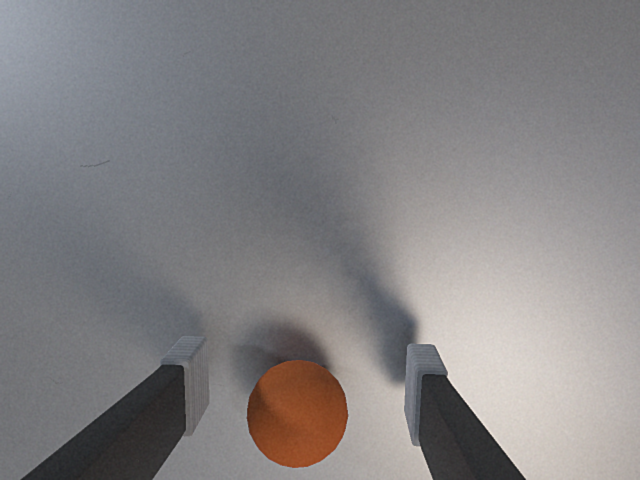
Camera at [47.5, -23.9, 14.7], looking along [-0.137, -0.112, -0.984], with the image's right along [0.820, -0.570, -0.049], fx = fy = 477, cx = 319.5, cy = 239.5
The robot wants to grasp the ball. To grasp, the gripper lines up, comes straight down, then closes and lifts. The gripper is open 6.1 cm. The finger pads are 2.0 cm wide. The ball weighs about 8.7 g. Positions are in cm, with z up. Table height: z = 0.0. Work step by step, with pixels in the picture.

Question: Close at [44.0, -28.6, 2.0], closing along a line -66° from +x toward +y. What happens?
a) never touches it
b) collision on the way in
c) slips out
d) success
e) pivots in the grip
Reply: Open fingertips: [241, 312] and [424, 422]
Their height above the table: 2.0 cm
Way in: clear.
The fingers overlap it by 0.6 cm from their tips.
They meet a corner or a slope.
That's too steep for friction to hold.
Answer: c
